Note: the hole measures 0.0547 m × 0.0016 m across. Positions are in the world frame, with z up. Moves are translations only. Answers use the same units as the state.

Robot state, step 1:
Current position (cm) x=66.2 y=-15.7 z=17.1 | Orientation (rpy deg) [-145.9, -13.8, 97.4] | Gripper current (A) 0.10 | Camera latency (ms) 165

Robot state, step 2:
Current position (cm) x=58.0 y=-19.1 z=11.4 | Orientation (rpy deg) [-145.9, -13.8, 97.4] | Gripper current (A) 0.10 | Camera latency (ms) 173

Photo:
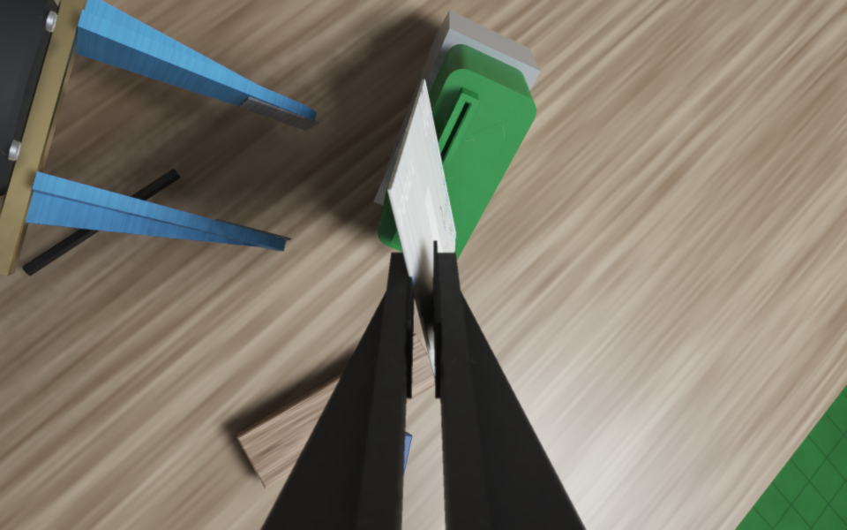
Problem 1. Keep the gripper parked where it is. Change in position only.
x=0.0 y=0.0 z=0.0
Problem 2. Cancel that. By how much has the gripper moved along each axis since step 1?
x=-8.2 y=-3.4 z=-5.7
